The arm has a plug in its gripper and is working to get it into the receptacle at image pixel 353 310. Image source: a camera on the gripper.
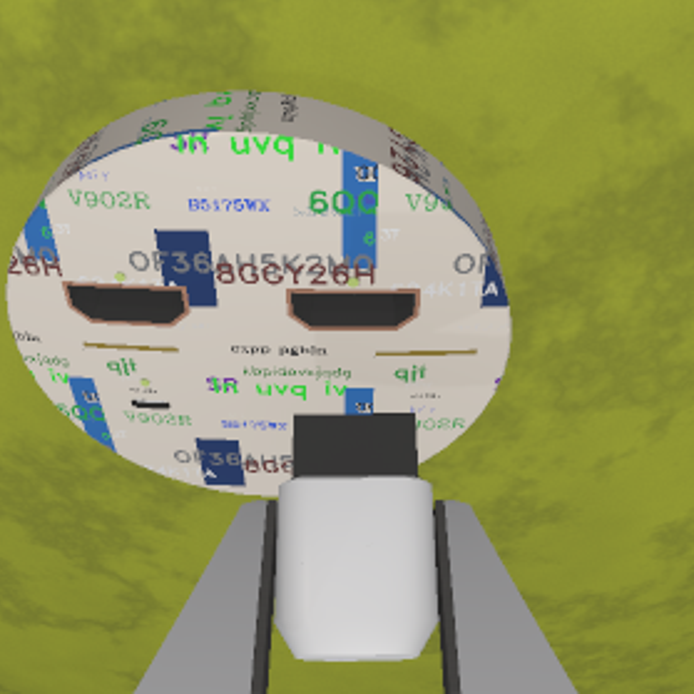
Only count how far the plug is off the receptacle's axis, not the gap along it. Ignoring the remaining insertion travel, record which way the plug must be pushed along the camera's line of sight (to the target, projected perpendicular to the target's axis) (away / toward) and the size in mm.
Toward, 15.4 mm
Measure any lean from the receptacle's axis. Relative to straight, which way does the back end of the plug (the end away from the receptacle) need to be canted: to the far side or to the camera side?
Camera side
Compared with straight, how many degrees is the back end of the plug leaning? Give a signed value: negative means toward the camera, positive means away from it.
+17°
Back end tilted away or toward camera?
away
